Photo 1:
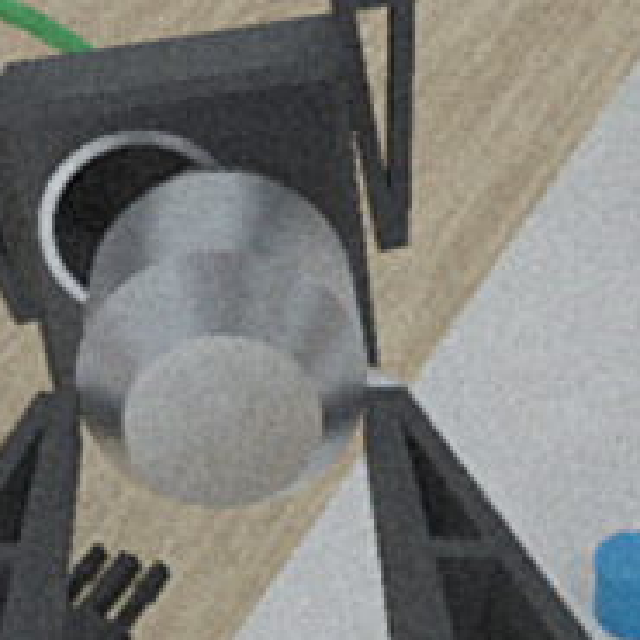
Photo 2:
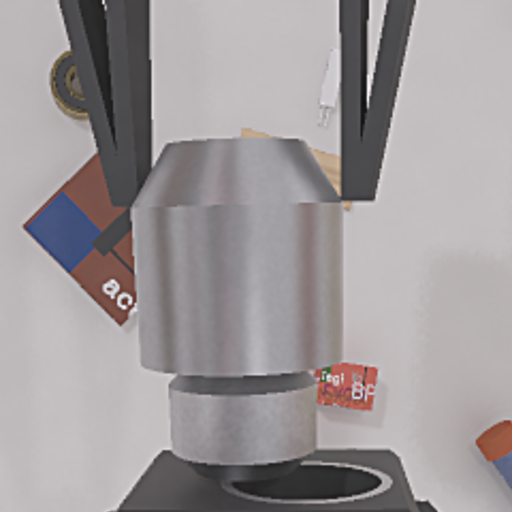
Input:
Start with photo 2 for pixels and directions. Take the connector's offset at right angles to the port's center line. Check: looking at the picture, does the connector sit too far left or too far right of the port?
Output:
Too far left

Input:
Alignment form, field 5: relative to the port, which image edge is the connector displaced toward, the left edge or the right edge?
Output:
Left edge

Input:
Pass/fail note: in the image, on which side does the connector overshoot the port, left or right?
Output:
Left

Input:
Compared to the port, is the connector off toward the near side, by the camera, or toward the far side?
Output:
Toward the far side, 2.3 mm.
